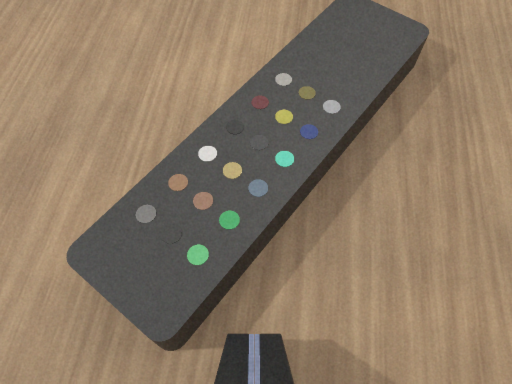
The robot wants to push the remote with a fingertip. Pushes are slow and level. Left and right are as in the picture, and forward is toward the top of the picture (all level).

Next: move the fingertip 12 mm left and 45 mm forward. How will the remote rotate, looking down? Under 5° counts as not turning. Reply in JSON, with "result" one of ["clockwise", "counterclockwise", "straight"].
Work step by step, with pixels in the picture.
The push goes from (254, 355) to (221, 222).
In the picture, it goes mostly up.
The center of mass is at (276, 137). Projected to the push's height, it's at (277, 133).
The push's line passes left of the center of mass.
Pushing up, left of the center of mass, turns it clockwise.
Answer: {"result": "clockwise"}
